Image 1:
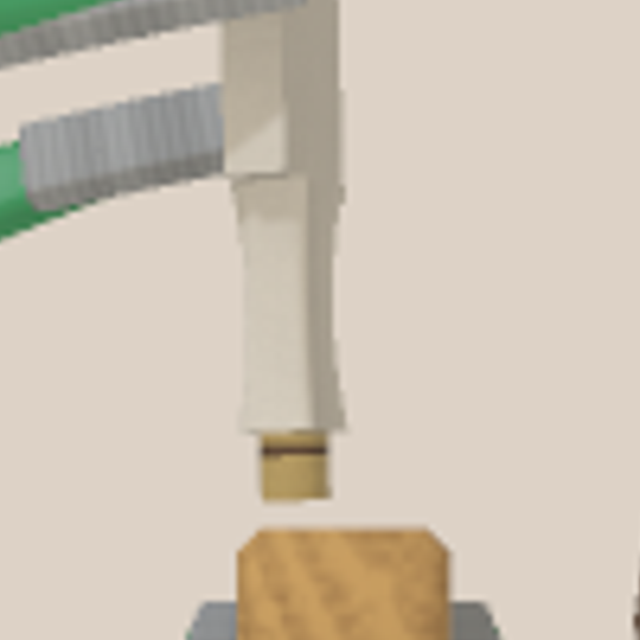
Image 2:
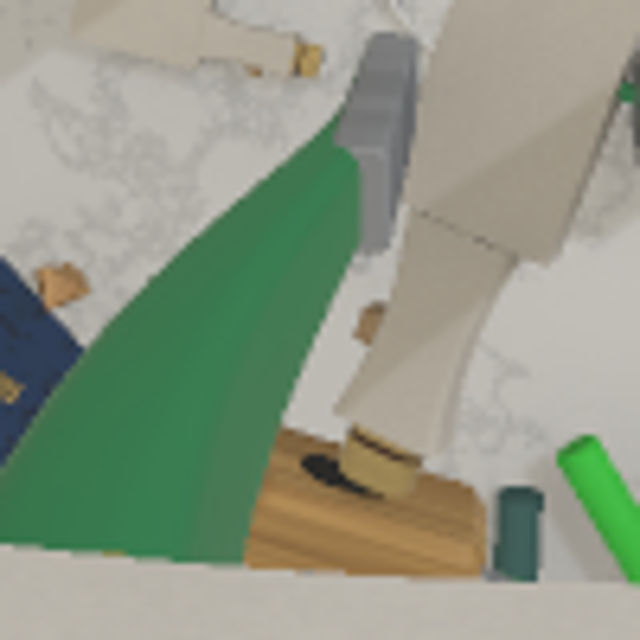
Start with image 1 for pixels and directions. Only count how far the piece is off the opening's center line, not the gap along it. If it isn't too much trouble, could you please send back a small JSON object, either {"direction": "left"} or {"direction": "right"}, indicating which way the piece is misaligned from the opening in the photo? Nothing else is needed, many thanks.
{"direction": "left"}
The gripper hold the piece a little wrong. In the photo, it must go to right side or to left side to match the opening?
Right side
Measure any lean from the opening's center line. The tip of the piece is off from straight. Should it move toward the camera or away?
toward
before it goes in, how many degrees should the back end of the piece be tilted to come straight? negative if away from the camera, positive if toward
-2°
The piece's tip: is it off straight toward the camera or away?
Away, by 2°.
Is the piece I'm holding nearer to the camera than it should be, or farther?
It's nearer than it should be.
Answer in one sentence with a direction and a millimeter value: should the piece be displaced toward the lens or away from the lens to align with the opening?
It should be displaced 3.1 mm away from the lens.
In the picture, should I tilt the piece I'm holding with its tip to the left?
Yes
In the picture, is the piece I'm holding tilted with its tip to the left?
No
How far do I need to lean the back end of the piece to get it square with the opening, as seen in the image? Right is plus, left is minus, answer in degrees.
2°
